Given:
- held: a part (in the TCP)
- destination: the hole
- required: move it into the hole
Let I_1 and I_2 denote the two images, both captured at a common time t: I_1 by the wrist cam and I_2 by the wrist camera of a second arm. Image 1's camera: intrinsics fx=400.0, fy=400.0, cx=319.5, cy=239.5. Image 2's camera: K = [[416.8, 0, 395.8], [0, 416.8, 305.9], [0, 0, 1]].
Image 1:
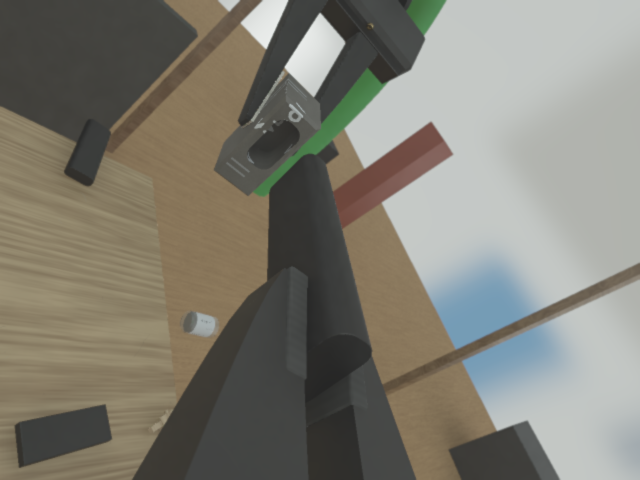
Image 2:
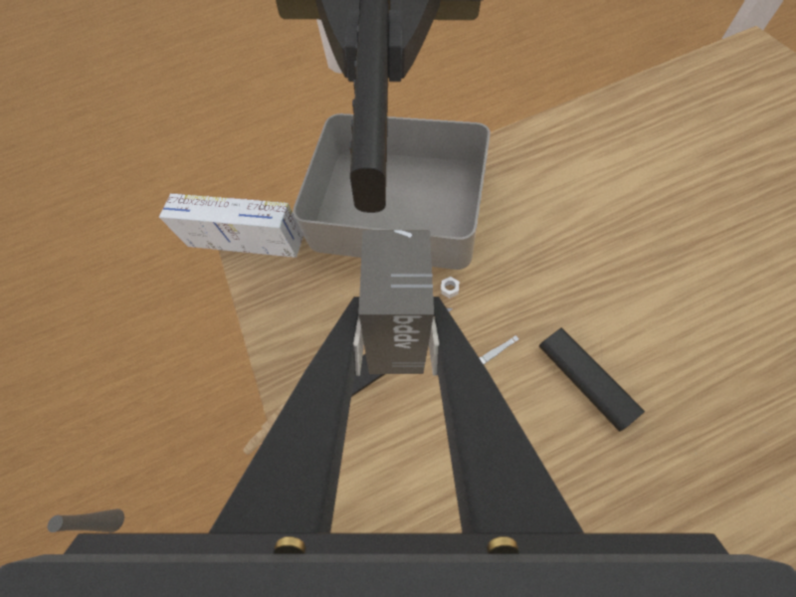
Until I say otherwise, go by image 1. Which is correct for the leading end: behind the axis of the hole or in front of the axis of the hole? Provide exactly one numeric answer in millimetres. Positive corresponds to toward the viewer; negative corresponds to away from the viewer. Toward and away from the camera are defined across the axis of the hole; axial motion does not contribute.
-0.4
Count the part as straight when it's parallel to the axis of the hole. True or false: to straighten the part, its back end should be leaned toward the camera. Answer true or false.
false
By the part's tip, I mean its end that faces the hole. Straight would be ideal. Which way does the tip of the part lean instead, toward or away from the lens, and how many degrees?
Away from the lens, 5.4°
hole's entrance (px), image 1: (273, 145)
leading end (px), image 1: (297, 181)
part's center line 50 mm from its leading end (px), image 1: (303, 243)
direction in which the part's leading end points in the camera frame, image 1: [-0.09, -0.57, 0.81]
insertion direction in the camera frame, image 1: [-0.02, -0.64, 0.77]
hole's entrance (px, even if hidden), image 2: (394, 263)
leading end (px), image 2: (368, 192)
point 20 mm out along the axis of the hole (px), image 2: (394, 225)
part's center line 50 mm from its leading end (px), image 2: (372, 105)
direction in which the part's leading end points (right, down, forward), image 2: [-0.01, 0.93, -0.37]
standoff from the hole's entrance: 31.5 mm
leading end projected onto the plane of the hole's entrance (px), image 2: (366, 252)
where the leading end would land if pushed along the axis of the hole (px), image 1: (299, 149)
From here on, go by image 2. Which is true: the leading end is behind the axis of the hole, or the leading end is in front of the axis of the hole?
in front
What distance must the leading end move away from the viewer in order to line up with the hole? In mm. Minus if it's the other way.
7.5
